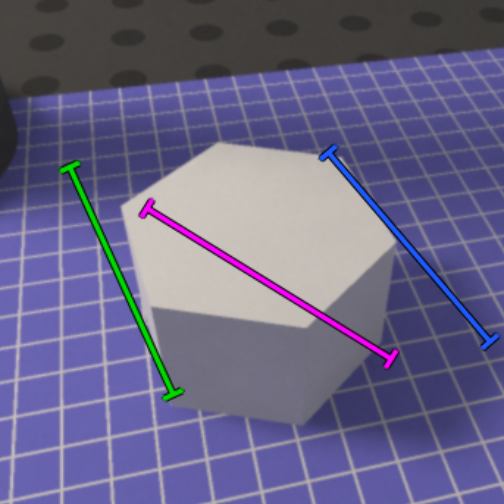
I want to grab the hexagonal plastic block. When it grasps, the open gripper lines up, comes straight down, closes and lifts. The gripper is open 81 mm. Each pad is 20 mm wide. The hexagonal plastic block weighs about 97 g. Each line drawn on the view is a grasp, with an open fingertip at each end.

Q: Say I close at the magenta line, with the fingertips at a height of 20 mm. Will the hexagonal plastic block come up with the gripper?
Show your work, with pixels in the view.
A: Open fingertips: (146, 208) and (391, 358)
Way in: clear.
The fingers overlap it by 19 mm from their tips.
Width at the pads: 57 mm
Once gripped, the pads press on it head-on.
Weight: about 97 g
Center of mass: (258, 278), 0 mm horizontally from the middle of where it's gripped
The pads can hold that.
Answer: Yes.
